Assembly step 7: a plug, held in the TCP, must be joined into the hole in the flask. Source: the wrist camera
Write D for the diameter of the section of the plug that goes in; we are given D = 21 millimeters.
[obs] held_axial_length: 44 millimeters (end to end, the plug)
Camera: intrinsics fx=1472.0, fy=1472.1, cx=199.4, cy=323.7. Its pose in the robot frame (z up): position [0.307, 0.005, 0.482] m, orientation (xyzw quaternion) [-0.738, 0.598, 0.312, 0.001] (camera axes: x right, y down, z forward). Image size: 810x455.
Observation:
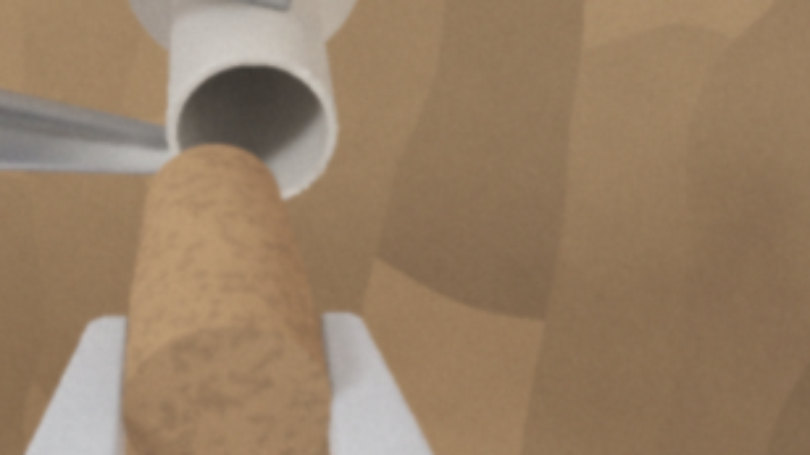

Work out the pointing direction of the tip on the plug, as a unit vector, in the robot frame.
[0.11, 0.49, -0.86]
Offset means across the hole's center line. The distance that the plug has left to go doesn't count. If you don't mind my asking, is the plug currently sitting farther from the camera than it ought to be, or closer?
closer
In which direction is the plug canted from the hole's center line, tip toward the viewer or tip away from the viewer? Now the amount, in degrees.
away, 1°
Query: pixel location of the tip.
[213, 205]
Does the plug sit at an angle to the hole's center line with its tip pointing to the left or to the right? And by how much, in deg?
left, 2°
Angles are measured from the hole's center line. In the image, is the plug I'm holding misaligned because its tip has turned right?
No
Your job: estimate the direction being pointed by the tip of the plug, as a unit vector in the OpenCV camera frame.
[-0.03, -0.56, 0.83]
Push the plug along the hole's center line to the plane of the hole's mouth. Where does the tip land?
[213, 126]
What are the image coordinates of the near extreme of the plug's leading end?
[211, 144]
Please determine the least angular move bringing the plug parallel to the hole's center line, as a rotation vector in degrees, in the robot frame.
[-2, -1, -1]
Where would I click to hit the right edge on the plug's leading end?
[281, 202]
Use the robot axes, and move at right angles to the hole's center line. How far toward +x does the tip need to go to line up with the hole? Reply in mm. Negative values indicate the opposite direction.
-0.6
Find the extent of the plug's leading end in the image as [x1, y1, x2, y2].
[146, 145, 281, 262]
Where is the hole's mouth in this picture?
[252, 133]
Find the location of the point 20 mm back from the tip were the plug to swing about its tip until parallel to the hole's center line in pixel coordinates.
[214, 291]
